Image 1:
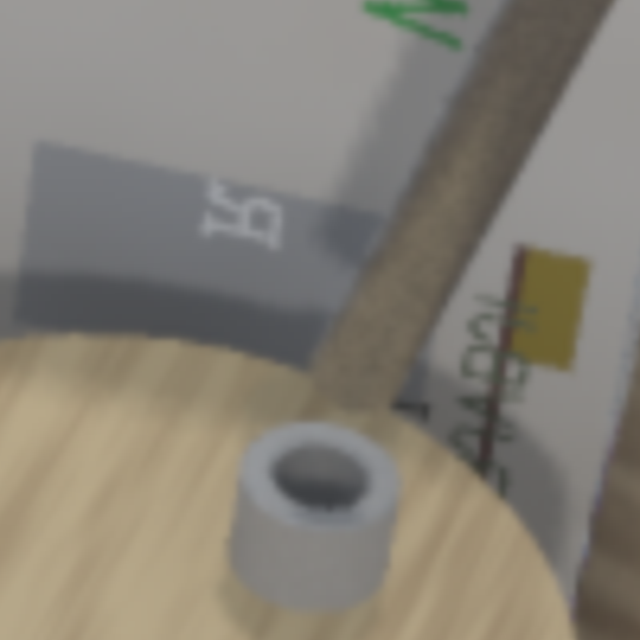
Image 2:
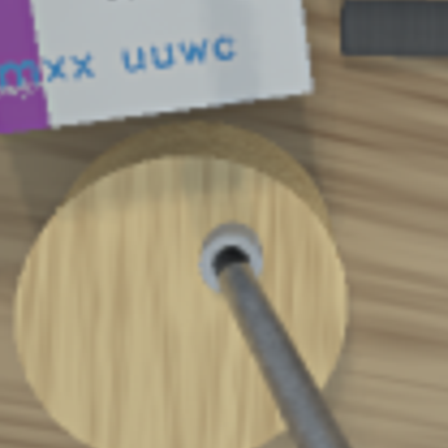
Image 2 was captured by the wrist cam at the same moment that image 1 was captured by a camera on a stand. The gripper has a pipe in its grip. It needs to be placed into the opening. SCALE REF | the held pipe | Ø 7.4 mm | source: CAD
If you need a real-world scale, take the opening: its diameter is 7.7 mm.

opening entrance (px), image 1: (321, 473)
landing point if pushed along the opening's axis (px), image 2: (237, 262)
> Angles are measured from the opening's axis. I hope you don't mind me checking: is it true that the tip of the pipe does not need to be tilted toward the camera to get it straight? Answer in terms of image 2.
Yes
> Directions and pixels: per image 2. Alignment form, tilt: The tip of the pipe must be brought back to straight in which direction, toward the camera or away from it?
The tip must be brought back 9° away from the camera.
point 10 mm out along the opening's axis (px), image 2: (229, 280)
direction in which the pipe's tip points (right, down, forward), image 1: [-0.17, 0.59, 0.79]
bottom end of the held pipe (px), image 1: (355, 374)
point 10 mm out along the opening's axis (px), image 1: (335, 380)
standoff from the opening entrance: 1.09 cm
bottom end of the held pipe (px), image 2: (236, 279)
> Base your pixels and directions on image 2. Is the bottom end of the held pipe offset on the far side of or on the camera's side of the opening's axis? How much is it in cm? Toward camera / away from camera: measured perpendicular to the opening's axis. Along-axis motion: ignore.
camera's side, 0.04 cm
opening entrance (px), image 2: (230, 264)
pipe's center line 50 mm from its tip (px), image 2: (309, 420)
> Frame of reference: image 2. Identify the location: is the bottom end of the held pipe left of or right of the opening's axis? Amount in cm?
right, 0.13 cm
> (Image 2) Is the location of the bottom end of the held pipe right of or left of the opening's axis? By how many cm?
right, 0.13 cm
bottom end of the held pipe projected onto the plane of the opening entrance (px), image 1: (338, 476)
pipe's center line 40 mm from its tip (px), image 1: (512, 82)
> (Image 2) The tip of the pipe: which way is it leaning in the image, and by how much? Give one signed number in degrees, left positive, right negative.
14°
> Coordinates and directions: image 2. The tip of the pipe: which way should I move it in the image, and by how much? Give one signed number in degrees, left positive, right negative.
-14°
